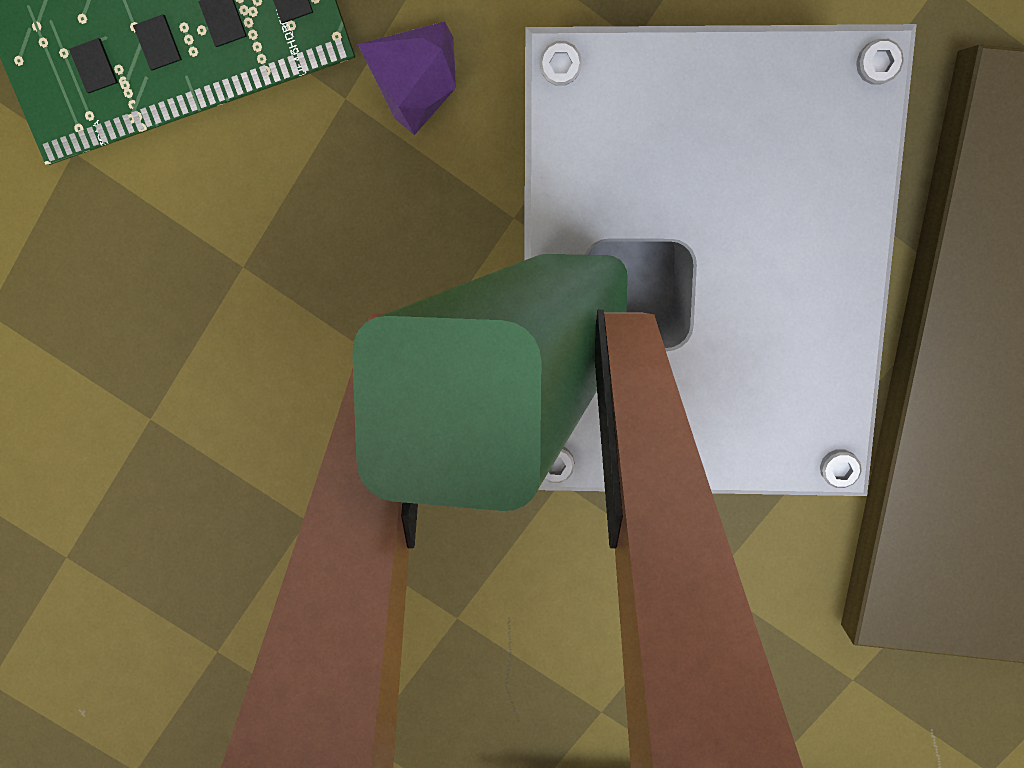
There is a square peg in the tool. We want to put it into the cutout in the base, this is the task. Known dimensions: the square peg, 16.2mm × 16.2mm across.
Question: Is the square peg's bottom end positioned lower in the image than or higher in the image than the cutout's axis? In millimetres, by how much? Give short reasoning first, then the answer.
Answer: Leading end at [575, 306], cutout at [638, 295]
Gap along the axis ≈ 4.5 mm
Pushed straight in, it lands at [574, 301]
Its miss has a component of 6.5 px down in the image
Scale that way ≈ 6.11 px/mm
Offset = 6.5 / 6.11 = 1.1 mm
Answer: Lower, 1.1 mm
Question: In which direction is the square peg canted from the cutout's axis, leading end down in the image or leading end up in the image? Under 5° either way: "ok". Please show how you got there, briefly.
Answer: Leading end at [575, 306]
50 mm back along its center line: [499, 369]
If it were straight, that would be at [584, 381]
The difference has a component of 10.1 px up in the image
At about 9.4 px/mm, that's 10.1 / 9.4 = 1.1 mm
Its tail end leans asin(1.1 / 50) = 1° that way, so its leading end points down in the image
Answer: ok
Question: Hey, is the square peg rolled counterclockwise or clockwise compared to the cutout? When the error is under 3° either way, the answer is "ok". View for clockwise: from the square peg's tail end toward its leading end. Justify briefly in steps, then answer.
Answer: Across its leading end, its midline runs from [574, 356] to [576, 254]
Matched to the cutout, that would run from [574, 356] to [576, 254]
So it's rolled about 0°
Answer: ok
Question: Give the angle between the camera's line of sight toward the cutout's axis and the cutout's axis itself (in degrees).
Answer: 10°
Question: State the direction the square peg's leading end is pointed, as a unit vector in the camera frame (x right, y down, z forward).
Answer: [0.23, -0.22, 0.95]
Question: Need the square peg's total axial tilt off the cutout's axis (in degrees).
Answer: 10°
